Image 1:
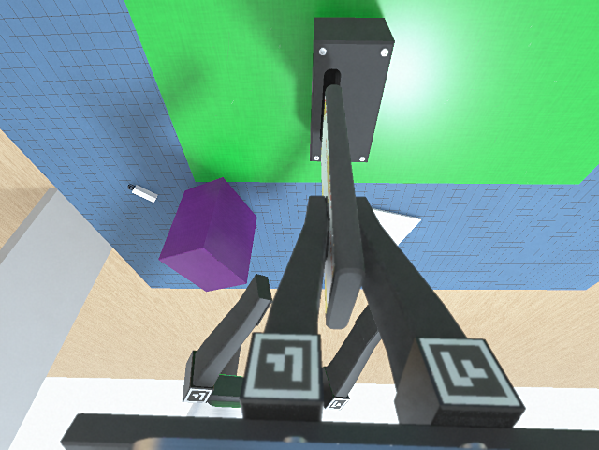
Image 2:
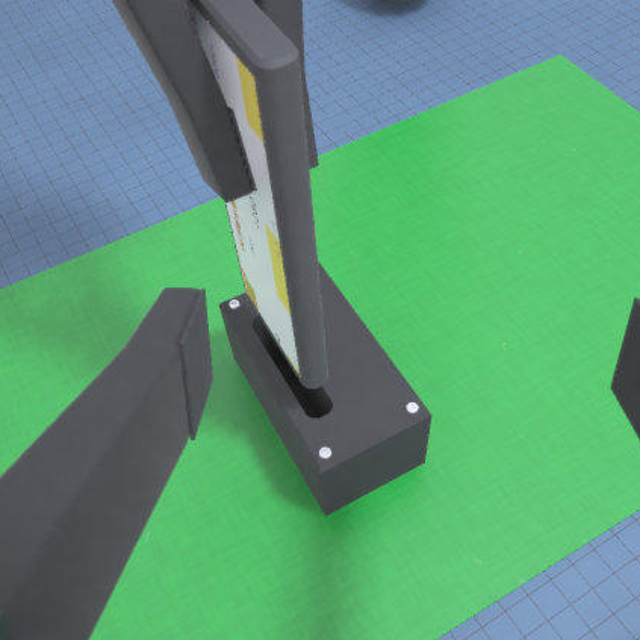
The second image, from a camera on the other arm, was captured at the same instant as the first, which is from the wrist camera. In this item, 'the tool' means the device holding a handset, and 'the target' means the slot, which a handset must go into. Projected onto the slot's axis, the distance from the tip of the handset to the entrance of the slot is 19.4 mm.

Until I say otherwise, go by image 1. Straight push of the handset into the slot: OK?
Yes. It's lined up and straight, so slide it straight in.
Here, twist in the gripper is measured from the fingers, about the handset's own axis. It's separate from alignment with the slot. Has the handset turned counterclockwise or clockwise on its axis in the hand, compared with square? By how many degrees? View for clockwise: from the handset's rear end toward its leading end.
0.0°
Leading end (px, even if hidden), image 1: (330, 124)
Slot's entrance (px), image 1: (329, 109)
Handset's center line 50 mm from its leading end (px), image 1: (333, 174)
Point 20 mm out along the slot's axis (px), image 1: (330, 125)
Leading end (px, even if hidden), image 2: (285, 334)
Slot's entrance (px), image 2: (290, 362)
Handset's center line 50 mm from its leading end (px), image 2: (270, 242)
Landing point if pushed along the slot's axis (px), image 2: (290, 362)
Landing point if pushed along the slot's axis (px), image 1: (329, 109)
